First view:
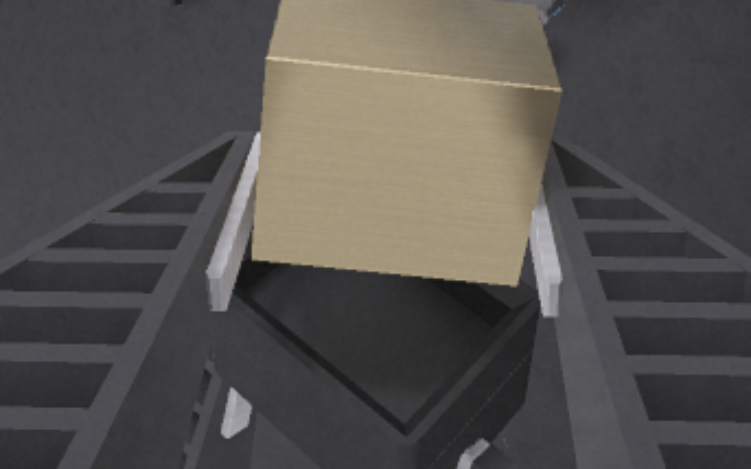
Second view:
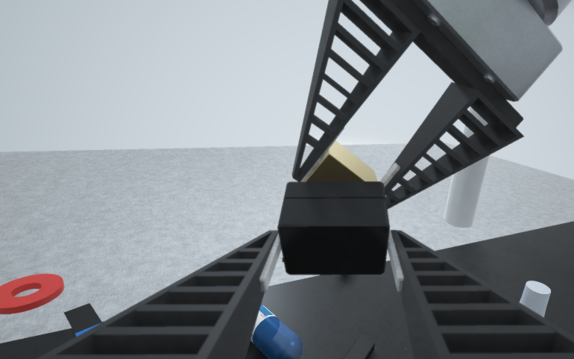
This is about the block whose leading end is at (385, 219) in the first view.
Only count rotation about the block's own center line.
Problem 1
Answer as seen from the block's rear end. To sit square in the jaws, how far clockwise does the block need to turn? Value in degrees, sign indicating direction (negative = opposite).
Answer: 2

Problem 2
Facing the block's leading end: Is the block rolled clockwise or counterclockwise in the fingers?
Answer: Clockwise

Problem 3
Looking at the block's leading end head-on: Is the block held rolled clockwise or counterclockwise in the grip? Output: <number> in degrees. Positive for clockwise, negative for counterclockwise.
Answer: 2

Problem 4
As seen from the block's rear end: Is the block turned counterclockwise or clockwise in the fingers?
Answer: Counterclockwise
